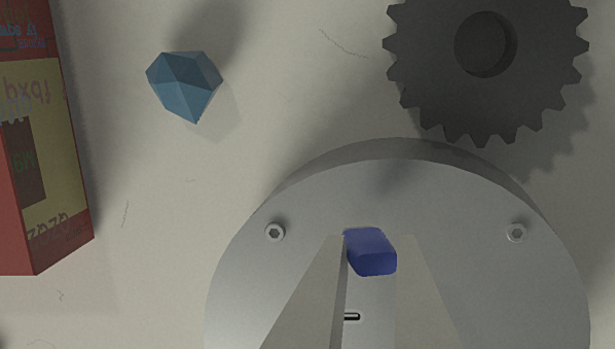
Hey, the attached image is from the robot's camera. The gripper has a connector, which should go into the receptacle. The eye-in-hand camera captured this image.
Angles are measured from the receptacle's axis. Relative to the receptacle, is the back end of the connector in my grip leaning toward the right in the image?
Yes
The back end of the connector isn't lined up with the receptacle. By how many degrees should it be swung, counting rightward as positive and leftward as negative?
-13°
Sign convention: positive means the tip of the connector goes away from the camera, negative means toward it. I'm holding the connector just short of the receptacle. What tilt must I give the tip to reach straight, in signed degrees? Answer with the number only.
-6
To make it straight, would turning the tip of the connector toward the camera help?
Yes
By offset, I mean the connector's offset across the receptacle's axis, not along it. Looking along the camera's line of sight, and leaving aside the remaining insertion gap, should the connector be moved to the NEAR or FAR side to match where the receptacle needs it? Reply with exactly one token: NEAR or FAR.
FAR
